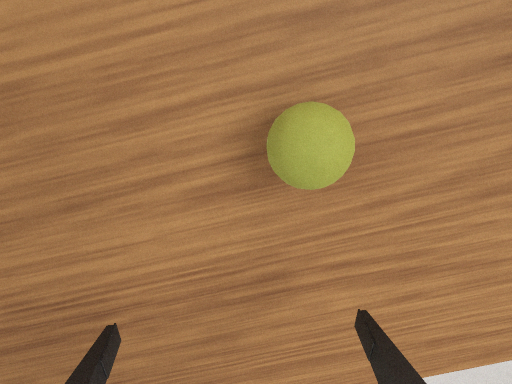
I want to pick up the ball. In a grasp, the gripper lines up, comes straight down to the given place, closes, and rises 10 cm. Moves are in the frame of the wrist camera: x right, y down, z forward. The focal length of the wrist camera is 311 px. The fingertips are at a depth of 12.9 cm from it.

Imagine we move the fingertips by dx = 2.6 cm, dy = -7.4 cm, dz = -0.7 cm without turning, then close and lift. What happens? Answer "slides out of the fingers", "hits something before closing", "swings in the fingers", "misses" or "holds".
holds
